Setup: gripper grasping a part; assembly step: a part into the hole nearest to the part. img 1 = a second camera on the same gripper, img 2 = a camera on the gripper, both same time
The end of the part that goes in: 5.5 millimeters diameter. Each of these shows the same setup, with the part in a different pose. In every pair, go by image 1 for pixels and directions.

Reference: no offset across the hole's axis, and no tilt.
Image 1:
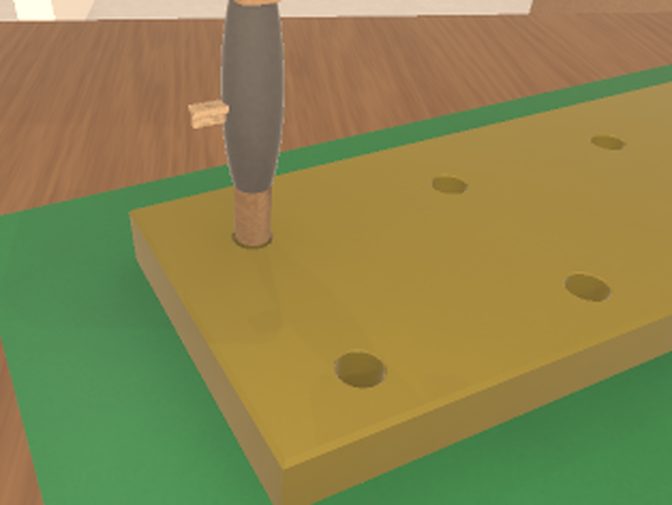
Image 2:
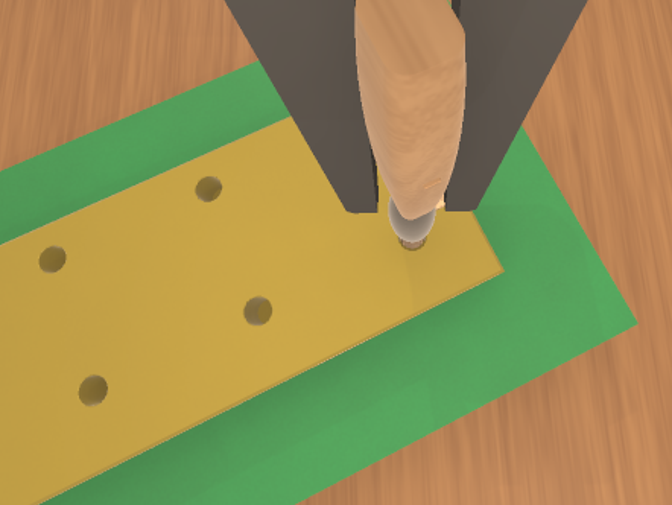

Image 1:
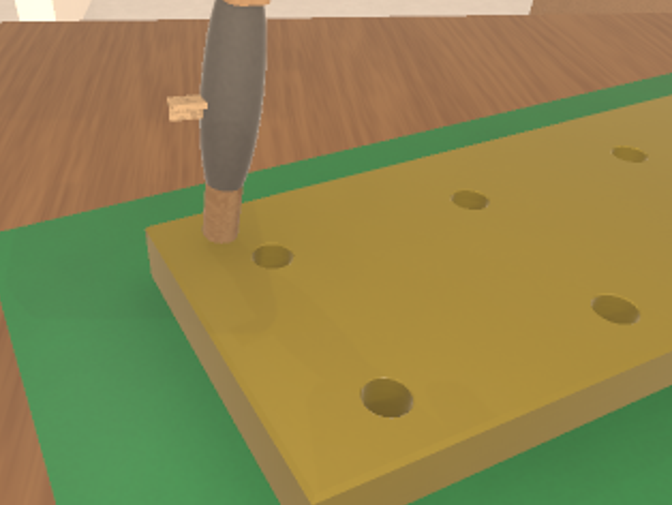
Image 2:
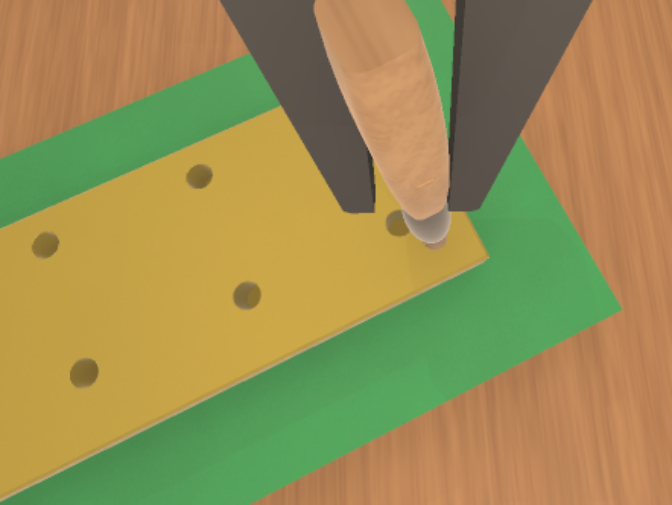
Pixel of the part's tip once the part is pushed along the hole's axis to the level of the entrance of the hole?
(220, 240)

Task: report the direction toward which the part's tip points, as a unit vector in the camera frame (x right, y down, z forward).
[-0.11, 0.71, 0.70]

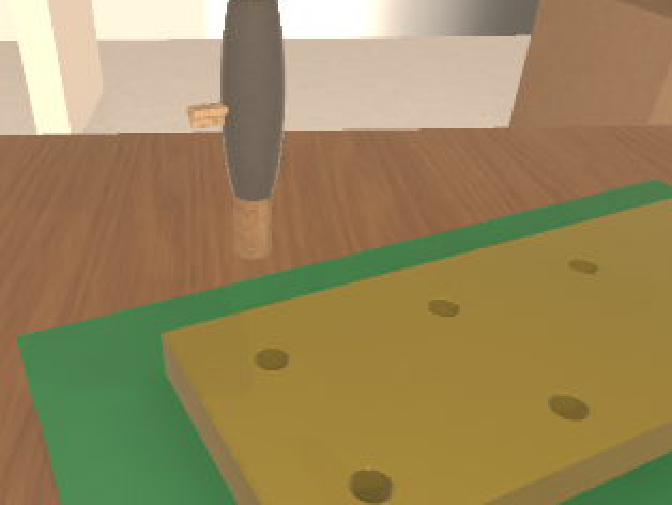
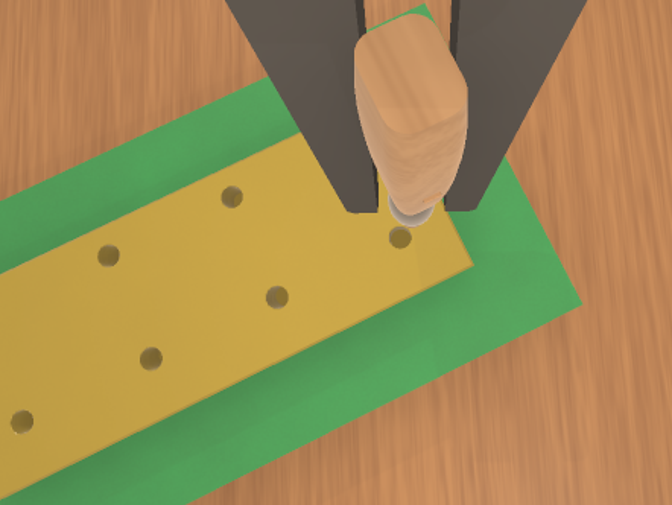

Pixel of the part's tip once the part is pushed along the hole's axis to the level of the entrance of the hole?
(252, 369)

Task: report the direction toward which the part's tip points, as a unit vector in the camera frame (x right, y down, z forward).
[0.00, 0.79, 0.61]
